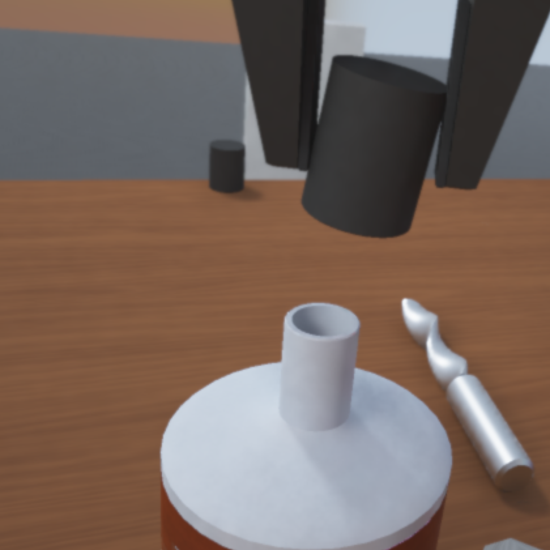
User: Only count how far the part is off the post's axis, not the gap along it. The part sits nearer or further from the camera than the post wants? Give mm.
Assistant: Further, 3 mm.

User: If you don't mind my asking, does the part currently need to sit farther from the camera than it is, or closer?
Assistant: closer

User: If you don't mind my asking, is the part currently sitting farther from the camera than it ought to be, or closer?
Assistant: farther

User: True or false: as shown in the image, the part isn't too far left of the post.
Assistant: True

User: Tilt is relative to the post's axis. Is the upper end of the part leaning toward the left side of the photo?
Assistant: No

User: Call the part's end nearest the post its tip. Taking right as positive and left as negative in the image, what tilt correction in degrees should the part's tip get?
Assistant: 7°

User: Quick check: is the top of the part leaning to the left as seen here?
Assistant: No.
